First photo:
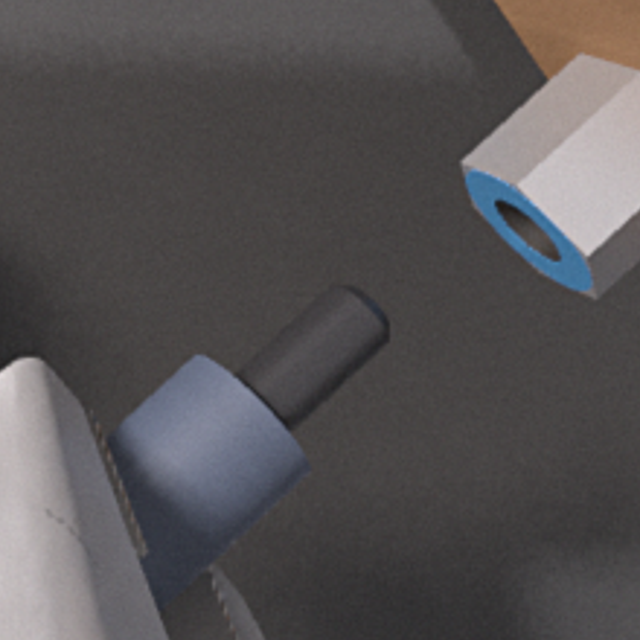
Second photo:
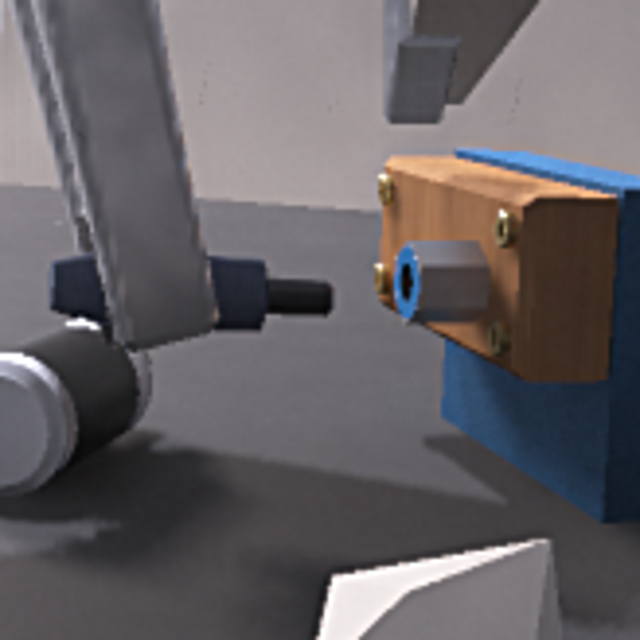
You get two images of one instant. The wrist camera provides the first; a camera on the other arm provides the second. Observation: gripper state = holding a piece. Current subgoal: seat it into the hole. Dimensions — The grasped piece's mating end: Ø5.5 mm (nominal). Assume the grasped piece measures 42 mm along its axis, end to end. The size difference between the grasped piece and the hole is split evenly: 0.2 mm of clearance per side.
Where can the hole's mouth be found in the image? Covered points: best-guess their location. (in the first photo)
x=528, y=230

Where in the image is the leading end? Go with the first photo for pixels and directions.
x=368, y=305

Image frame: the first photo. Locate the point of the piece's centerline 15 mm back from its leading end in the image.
x=209, y=453

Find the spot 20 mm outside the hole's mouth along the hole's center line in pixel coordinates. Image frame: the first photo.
x=309, y=430

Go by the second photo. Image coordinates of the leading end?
x=331, y=299

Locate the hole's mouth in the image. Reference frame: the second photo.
x=406, y=282

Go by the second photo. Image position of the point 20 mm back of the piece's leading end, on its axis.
x=199, y=292

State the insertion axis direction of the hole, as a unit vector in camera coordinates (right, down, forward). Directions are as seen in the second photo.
[0.96, 0.00, 0.27]

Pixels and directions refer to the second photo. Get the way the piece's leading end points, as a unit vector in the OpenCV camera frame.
[0.97, 0.05, 0.25]

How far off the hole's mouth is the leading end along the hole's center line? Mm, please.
11 mm

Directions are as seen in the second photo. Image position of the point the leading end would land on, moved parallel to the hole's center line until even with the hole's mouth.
x=401, y=298

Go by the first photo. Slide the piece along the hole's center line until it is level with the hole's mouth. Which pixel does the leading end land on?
x=487, y=197

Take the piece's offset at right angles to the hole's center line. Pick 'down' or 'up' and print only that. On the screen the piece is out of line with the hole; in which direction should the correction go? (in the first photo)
down

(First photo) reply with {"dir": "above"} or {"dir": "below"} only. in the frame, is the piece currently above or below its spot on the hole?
{"dir": "above"}

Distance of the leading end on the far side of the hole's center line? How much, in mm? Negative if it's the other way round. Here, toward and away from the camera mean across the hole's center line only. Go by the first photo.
1

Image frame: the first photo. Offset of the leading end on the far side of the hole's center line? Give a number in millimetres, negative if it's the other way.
1

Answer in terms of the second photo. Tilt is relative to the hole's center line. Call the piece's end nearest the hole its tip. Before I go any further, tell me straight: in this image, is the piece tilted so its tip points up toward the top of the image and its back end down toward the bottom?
No

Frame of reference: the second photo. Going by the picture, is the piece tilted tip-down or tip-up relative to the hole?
tip-down
